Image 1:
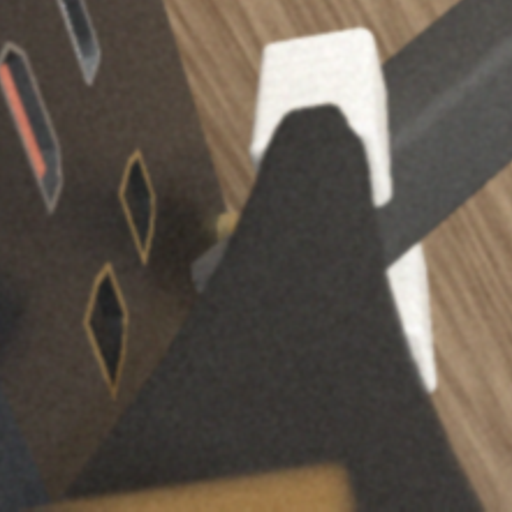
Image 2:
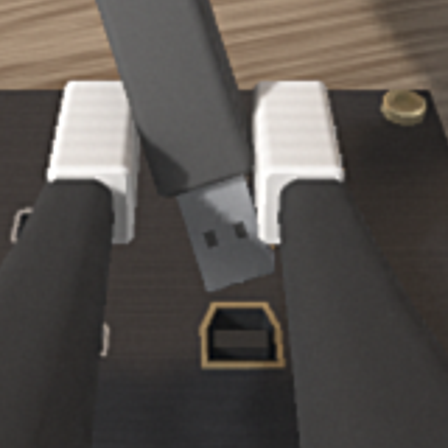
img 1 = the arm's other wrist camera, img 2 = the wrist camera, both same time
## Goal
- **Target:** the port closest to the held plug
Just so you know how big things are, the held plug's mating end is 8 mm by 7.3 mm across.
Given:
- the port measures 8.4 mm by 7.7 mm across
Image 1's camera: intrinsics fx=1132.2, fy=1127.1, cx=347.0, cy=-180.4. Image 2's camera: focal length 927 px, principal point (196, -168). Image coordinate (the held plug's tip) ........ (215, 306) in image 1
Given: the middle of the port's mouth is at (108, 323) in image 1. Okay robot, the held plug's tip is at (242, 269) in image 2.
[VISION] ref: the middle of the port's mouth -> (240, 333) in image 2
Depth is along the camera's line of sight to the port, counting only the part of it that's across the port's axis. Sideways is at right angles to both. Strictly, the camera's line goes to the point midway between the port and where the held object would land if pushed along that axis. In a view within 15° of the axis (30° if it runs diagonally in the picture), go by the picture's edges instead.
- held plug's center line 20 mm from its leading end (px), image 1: (380, 166)
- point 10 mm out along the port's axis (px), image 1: (211, 307)
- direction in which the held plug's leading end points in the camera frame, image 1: [-0.78, 0.60, -0.20]
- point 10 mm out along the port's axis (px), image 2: (242, 272)
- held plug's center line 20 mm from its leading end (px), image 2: (188, 104)
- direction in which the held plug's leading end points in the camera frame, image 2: [0.31, 0.95, -0.05]
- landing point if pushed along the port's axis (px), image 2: (240, 333)
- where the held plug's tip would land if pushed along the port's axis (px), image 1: (108, 323)
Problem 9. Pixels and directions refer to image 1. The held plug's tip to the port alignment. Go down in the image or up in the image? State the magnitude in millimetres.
0.0 mm
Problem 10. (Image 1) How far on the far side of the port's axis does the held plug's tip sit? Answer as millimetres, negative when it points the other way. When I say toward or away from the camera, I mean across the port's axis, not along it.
0.0
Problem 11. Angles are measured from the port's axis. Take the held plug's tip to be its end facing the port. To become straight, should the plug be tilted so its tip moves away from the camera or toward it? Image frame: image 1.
It should be tilted so its tip moves away from the camera.
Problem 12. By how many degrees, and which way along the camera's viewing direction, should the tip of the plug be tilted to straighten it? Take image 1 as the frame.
5° away from the camera
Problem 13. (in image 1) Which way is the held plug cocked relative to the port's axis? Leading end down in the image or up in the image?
down
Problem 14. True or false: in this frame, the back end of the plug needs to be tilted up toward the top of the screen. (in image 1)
False
